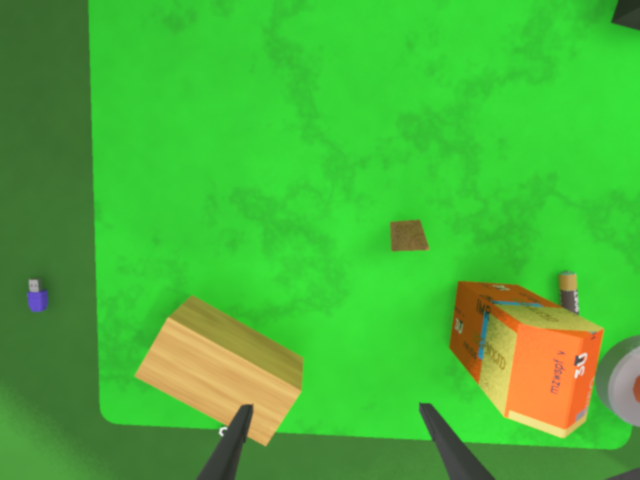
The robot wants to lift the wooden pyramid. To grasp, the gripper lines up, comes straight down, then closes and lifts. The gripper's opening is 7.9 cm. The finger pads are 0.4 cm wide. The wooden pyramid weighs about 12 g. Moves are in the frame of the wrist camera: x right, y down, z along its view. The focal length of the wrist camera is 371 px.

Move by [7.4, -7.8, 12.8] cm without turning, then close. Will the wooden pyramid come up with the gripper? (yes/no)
yes

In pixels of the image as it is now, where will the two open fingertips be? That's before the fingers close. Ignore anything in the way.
[370, 242] and [466, 242]

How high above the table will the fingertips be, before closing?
4.6 cm

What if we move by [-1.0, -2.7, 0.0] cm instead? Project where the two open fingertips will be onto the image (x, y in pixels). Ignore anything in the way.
[233, 351] and [398, 350]

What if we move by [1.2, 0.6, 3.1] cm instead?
[284, 392] and [425, 391]

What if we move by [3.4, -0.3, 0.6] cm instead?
[325, 396] and [484, 395]

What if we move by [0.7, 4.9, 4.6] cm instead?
[279, 455] and [410, 453]
